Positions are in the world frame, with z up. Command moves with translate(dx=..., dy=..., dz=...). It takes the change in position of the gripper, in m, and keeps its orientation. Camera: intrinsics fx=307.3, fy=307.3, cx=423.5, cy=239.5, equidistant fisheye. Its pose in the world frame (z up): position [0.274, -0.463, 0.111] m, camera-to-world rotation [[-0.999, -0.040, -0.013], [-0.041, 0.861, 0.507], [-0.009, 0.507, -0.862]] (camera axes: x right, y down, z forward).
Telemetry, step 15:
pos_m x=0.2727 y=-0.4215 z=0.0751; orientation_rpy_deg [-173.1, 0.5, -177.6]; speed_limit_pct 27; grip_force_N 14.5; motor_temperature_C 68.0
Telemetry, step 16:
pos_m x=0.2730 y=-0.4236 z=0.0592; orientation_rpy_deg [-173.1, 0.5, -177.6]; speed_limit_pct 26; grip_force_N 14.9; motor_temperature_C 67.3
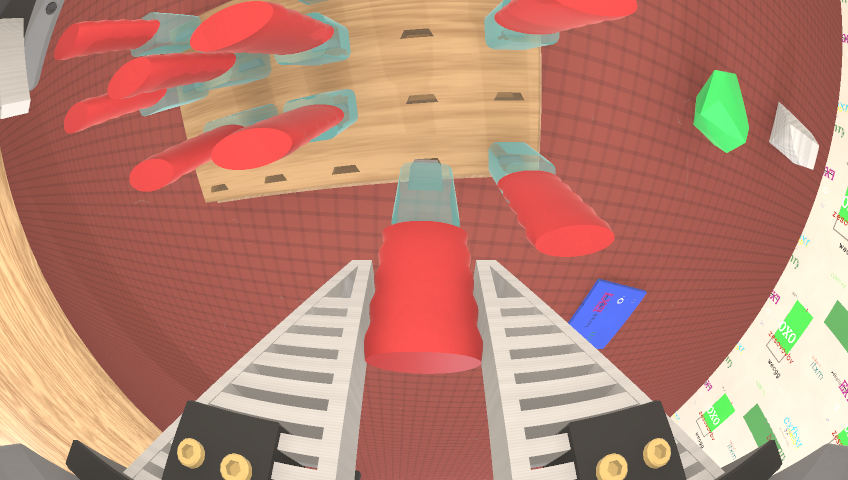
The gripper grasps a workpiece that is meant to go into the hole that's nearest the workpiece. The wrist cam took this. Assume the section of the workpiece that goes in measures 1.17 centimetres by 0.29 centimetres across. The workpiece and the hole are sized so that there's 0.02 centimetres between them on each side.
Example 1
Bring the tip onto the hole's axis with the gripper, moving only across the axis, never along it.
translate(dx=-0.0002, dy=0.0017, dz=0.0000)

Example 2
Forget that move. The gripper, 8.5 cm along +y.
translate(dx=0.0000, dy=0.0850, dz=0.0000)

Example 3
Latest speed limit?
26%

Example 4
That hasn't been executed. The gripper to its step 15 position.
translate(dx=-0.0003, dy=0.0021, dz=0.0159)
